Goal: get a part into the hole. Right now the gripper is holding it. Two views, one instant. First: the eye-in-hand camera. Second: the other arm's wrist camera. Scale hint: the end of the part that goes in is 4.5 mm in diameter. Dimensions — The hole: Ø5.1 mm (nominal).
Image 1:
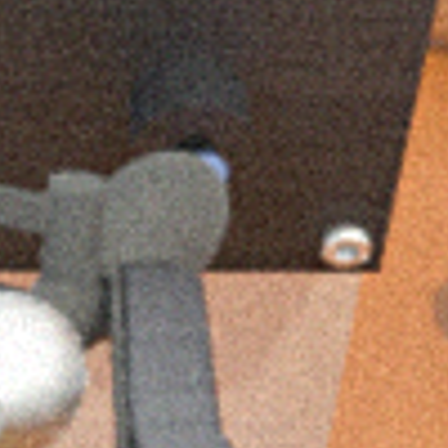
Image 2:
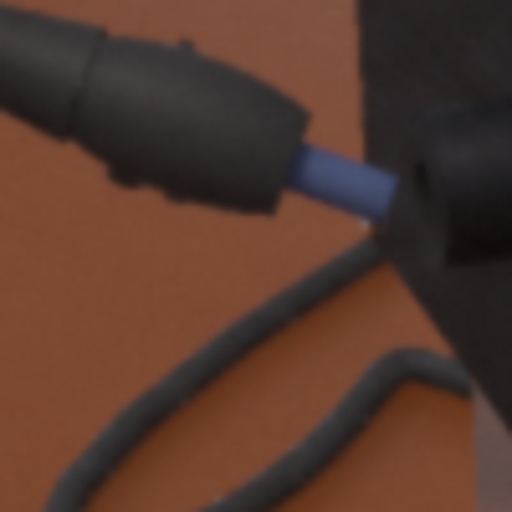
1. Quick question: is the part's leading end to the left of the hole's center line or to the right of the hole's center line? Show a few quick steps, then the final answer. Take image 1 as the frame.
Tip at [207, 172], hole at [193, 153]
Gap along the axis ≈ 3.5 mm
Pushed straight in, it lands at [205, 152]
Its miss has a component of 11.4 px to the right
Scale that way ≈ 8.76 px/mm
Offset = 11.4 / 8.76 = 1.3 mm
Final answer: right
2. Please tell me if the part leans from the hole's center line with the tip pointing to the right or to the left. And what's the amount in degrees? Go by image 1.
right, 19 degrees
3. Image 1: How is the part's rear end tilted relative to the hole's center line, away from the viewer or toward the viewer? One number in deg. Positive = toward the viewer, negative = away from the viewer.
26
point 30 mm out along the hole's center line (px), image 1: [219, 349]
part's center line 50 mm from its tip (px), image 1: [30, 348]
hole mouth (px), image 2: [423, 190]
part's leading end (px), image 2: [389, 201]
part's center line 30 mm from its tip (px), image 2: [69, 80]
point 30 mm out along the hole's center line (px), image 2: [89, 237]
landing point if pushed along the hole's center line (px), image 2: [427, 196]
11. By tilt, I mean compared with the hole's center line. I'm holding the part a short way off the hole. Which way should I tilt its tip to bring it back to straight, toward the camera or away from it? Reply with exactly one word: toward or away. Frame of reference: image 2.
away
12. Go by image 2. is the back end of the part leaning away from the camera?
yes
